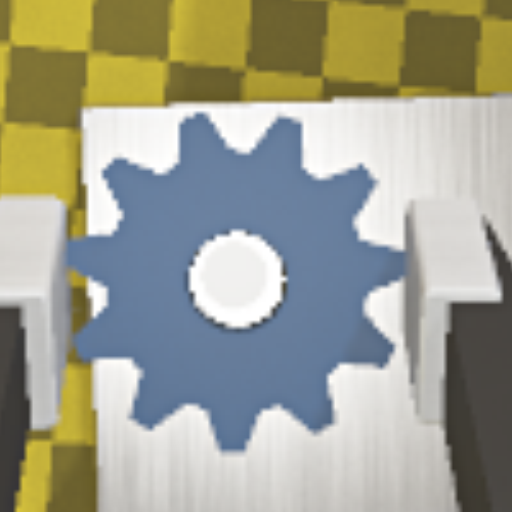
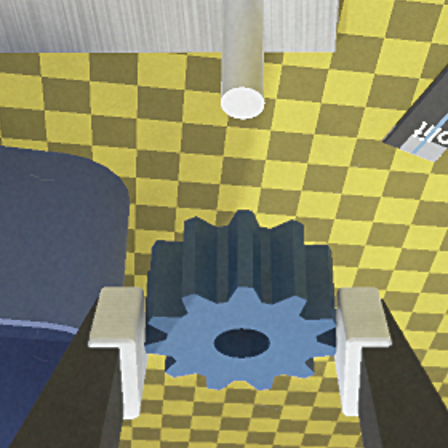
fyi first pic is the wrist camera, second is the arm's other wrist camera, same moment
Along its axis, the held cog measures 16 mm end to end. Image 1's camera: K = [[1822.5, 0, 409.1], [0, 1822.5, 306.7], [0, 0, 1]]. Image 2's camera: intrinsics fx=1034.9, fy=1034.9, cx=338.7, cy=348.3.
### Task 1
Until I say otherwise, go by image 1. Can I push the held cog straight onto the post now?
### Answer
Yes. It's lined up and straight, so guide it straight on.
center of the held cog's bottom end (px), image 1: (237, 279)
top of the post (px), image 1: (234, 274)
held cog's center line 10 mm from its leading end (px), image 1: (237, 280)
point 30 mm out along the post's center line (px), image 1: (235, 278)
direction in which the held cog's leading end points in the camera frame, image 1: [-0.09, -0.03, 1.00]
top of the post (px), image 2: (242, 103)
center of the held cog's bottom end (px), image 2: (241, 269)
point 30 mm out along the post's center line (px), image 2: (242, 221)
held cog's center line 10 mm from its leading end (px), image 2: (241, 315)
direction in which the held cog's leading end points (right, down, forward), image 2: [-0.05, -0.85, 0.52]
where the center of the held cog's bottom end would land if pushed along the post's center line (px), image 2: (241, 103)
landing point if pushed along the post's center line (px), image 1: (235, 274)

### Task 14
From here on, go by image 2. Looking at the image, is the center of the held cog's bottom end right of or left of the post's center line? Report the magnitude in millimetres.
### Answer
0.1 mm left
